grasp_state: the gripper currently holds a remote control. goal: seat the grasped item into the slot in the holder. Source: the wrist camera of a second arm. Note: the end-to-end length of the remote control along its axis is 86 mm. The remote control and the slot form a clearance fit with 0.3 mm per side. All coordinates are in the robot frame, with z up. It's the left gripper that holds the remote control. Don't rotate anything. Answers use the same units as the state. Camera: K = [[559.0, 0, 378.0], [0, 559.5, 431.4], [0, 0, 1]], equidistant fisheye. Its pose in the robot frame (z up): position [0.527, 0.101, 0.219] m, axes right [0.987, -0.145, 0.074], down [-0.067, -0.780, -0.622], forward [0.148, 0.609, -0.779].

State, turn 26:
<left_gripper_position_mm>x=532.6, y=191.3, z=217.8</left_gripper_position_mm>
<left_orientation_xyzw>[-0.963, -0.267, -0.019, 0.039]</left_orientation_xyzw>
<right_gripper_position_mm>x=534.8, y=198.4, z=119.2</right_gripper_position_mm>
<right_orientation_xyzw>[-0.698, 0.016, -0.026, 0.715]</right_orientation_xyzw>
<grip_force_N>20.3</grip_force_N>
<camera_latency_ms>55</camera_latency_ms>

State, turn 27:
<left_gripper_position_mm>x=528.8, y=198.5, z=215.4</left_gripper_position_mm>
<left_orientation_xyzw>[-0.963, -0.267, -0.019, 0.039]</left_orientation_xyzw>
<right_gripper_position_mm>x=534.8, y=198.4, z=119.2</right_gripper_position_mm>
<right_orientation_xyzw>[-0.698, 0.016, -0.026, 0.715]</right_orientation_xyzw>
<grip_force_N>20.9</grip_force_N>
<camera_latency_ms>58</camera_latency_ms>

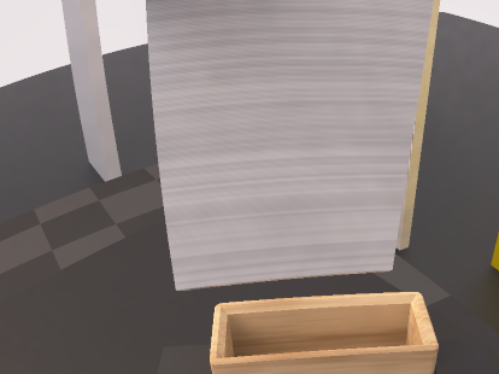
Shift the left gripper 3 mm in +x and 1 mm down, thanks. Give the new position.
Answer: x=531.8, y=198.5, z=214.4
